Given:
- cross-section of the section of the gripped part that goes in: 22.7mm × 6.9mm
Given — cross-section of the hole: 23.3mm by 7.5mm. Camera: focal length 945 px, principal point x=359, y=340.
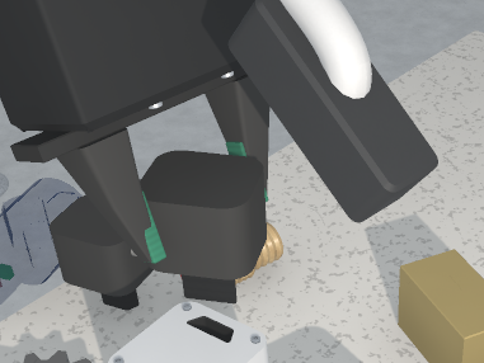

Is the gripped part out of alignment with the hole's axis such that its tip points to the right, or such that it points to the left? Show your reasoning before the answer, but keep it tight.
Tip at x=212, y=296
50 mm back along its center line: x=202, y=193
If it were straight, that would be at x=199, y=195
The difference has a component of 3.6 px to the right
At about 2.62 px/mm, that's 3.6 / 2.62 = 1.4 mm
Its tail end leans asin(1.4 / 50) = 2° that way, so its tip points to the left
So: Left

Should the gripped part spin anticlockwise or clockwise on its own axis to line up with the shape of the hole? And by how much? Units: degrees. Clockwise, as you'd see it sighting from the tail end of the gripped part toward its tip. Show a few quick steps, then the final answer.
Across its tip, its midline runs from x=188, y=293 to x=237, y=299
Matched to the hole, that would run from x=193, y=287 to x=232, y=305
So it's rolled about 24° anticlockwise
So: Clockwise, 24°

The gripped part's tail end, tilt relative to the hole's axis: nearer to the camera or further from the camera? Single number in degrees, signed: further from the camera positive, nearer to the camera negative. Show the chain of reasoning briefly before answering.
If it were straight, the gripped part would be seen about 51° from end-on
It's seen about 53° from end-on
Its tail end leans 53 - 51 = 2° further from the camera, so its tip points nearer to the camera
So: 2

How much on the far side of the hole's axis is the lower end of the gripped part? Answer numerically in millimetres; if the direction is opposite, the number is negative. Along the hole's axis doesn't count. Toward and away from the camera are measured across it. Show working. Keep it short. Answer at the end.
Tip at x=212, y=296, hole at x=212, y=327
Gap along the axis ≈ 18.7 mm
Pushed straight in, it lands at x=217, y=329
Its miss has a component of 2.5 px nearer to the camera
Scale that way ≈ 1.5 px/mm
Offset = 2.5 / 1.5 = 1.7 mm
So: -1.7

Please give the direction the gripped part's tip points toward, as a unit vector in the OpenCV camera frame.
[-0.02, 0.77, 0.64]

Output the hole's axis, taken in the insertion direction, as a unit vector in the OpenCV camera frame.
[0.00, 0.74, 0.67]

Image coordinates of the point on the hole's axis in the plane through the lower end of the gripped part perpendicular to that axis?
x=208, y=294
